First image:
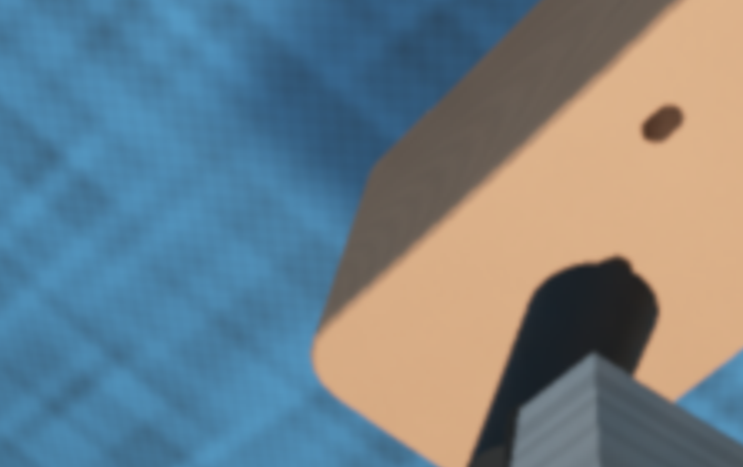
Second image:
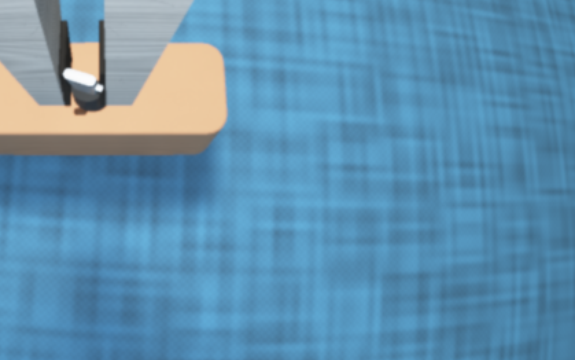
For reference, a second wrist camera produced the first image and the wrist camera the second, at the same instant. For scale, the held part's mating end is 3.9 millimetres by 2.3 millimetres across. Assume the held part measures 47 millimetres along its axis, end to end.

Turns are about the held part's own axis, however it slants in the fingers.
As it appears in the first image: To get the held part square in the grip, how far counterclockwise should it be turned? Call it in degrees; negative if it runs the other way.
17
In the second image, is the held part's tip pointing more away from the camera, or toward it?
Away
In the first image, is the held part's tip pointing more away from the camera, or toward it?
Away
